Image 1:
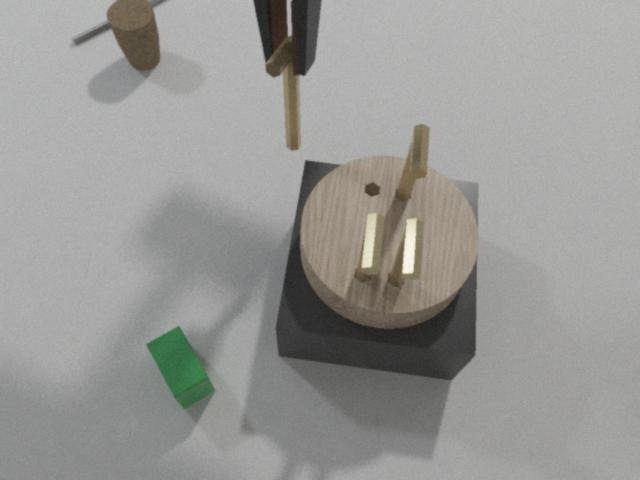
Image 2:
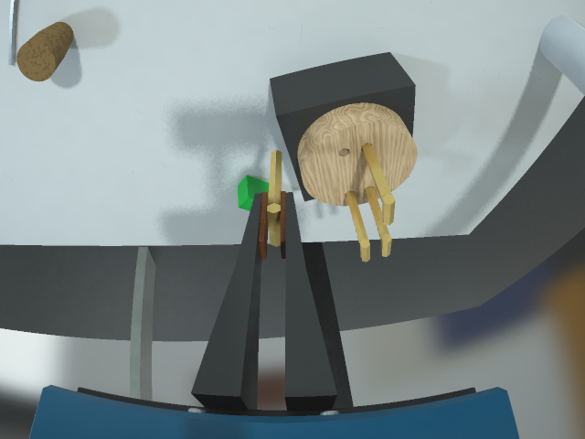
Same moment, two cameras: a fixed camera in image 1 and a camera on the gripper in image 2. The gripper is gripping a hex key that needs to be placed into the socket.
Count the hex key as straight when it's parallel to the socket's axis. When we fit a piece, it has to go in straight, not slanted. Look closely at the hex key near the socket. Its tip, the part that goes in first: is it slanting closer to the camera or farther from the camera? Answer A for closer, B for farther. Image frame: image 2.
B
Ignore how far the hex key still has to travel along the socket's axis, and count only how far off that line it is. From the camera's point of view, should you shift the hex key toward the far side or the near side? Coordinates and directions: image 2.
The far side
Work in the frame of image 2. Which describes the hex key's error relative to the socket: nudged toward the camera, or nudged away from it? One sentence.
It's nudged toward the camera.
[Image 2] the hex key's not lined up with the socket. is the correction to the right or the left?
to the right
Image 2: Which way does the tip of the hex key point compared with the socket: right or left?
Right
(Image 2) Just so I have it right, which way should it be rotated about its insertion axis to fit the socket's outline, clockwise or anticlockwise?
Anticlockwise
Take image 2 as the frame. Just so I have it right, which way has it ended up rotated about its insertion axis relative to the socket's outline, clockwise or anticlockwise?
Clockwise
